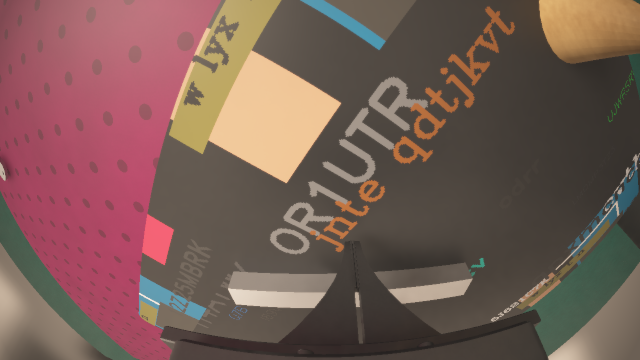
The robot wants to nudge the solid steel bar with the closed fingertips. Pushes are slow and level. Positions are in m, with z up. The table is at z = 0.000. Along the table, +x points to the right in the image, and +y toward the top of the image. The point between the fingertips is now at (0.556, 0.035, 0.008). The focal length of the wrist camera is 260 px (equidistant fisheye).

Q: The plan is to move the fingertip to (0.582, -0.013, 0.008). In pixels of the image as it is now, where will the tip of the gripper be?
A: (389, 298)

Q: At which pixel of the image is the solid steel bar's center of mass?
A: (353, 290)

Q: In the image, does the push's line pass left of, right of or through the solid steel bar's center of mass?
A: Right of it

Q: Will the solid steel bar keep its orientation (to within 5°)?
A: No.

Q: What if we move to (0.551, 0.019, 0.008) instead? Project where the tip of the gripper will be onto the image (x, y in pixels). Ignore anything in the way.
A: (338, 266)
